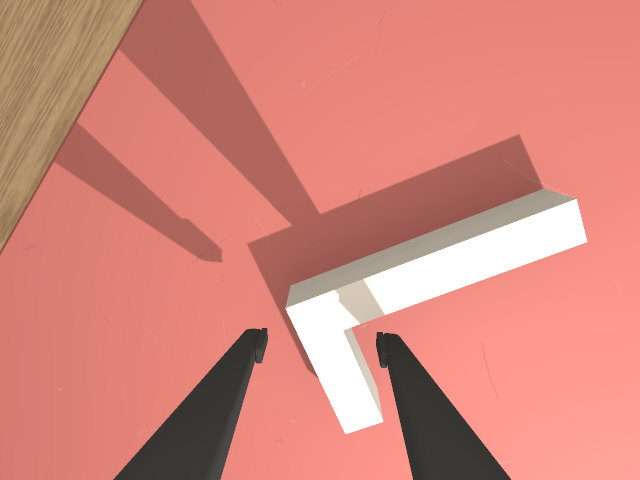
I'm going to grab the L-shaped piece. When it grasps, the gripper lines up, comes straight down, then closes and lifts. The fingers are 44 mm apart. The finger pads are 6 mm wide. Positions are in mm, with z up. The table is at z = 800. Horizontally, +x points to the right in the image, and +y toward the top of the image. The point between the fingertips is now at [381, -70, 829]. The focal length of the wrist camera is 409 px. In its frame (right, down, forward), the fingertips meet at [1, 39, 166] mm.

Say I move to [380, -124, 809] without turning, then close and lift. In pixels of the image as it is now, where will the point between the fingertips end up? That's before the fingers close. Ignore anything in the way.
[320, 414]

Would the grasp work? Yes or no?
No

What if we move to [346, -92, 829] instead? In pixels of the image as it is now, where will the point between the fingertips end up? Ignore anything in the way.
[239, 383]
